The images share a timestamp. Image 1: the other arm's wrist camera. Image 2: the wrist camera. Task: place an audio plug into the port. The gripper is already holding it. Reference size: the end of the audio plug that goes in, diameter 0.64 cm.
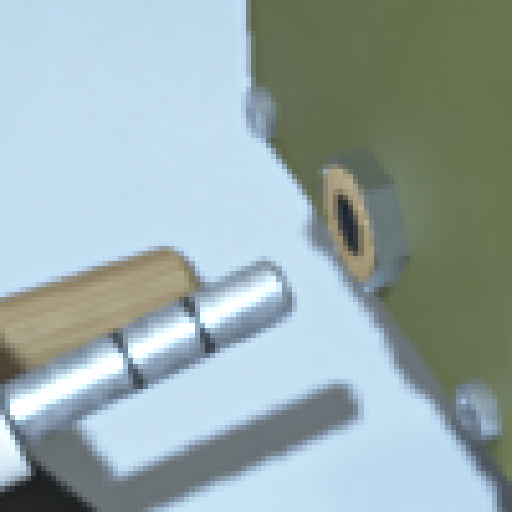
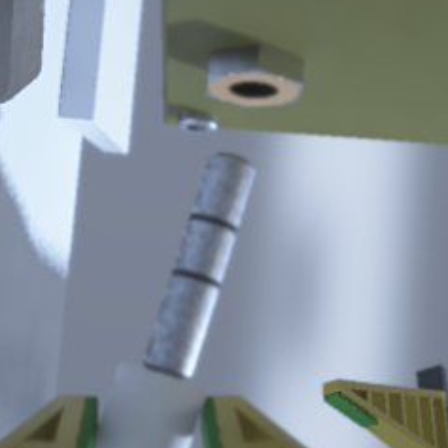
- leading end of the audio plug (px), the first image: (285, 284)
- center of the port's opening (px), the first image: (348, 223)
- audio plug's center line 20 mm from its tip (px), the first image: (99, 374)
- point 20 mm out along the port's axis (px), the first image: (158, 279)
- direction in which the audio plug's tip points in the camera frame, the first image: [0.89, -0.43, 0.15]
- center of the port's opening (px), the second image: (253, 89)
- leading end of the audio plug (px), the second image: (233, 158)
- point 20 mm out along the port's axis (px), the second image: (244, 239)
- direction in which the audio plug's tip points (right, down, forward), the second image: [0.31, -0.88, 0.36]
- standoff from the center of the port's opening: 8.5 mm
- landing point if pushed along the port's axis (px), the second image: (237, 98)
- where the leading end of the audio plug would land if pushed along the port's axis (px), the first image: (364, 260)
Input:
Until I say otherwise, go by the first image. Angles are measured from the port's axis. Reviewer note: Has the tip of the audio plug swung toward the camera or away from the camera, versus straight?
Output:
The tip has swung 9° toward the camera.
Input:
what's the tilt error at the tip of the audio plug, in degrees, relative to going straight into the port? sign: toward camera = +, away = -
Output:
+9°
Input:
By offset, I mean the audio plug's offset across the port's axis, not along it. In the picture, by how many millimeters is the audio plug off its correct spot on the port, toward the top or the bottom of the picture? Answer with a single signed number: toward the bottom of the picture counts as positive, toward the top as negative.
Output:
+3.9 mm
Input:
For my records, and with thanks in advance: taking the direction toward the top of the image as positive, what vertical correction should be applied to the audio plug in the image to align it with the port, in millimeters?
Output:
+3.9 mm
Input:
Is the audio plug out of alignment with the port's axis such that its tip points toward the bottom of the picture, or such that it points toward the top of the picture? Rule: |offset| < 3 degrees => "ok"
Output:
up
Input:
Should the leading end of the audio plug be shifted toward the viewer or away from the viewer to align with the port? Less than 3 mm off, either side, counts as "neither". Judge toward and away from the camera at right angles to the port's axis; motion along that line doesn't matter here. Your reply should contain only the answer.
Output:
neither
